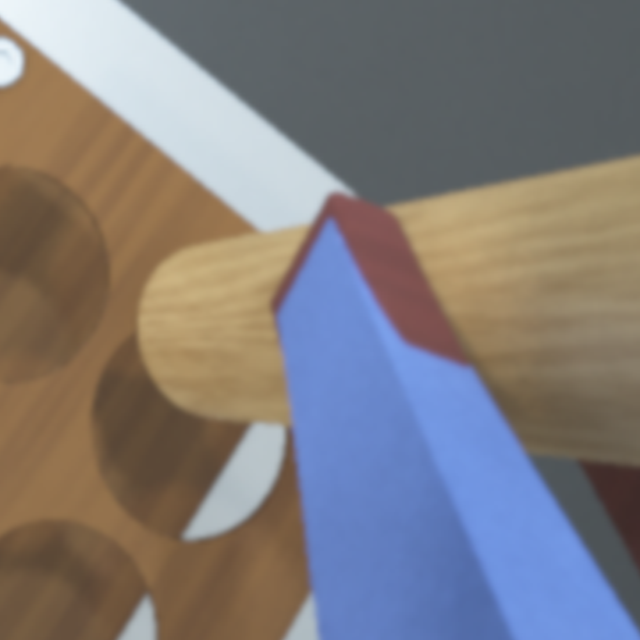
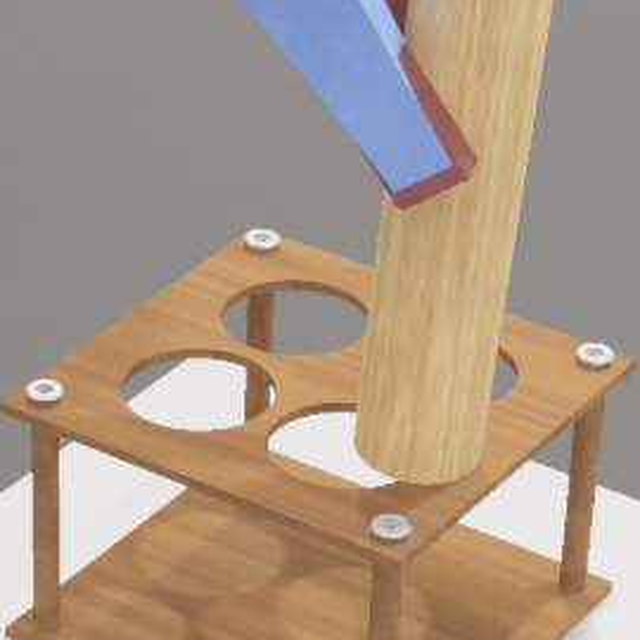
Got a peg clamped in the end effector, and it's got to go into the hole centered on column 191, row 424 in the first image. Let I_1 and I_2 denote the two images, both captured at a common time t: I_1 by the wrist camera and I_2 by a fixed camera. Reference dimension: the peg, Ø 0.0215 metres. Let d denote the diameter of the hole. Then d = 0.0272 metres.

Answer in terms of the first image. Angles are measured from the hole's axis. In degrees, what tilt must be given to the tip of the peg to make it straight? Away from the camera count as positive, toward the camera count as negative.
+3°
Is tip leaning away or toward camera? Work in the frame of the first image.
toward
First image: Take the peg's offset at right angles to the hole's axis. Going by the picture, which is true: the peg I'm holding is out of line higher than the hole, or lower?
higher
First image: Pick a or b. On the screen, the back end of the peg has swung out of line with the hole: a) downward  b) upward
b
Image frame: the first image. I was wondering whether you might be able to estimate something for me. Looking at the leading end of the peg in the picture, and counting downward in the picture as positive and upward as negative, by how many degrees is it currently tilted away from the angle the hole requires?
+4°
